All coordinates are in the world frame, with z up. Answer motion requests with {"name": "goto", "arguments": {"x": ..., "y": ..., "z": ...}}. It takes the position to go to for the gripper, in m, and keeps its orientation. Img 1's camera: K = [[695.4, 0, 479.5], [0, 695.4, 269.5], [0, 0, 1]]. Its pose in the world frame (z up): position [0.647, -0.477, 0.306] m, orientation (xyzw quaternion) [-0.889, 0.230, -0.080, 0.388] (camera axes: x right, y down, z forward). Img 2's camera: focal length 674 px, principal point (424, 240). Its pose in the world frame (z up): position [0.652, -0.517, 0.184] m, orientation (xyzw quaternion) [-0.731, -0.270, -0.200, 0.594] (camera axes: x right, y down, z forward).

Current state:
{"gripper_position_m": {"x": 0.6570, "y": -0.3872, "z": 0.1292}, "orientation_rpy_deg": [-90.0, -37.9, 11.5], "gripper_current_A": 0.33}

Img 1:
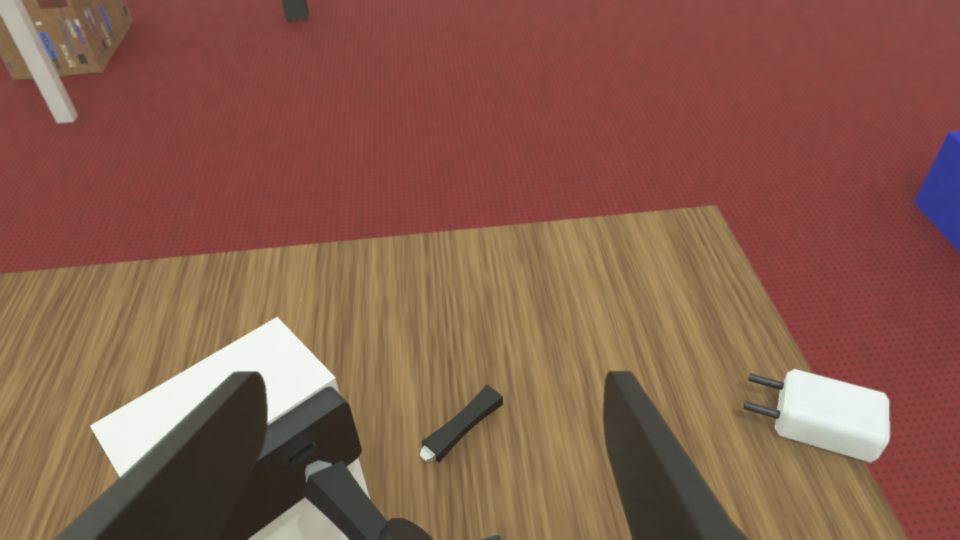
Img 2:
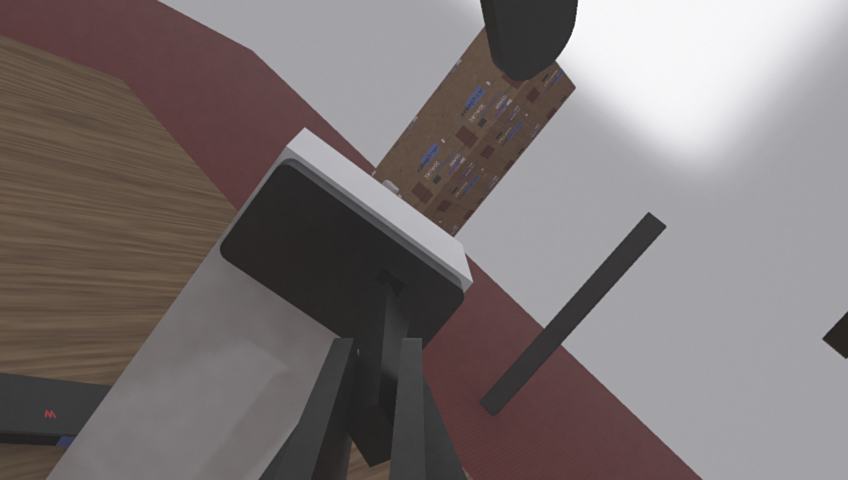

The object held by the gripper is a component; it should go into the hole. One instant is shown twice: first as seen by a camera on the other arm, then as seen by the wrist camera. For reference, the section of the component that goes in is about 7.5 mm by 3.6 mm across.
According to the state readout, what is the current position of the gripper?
{"x": 0.6570, "y": -0.3872, "z": 0.1292}
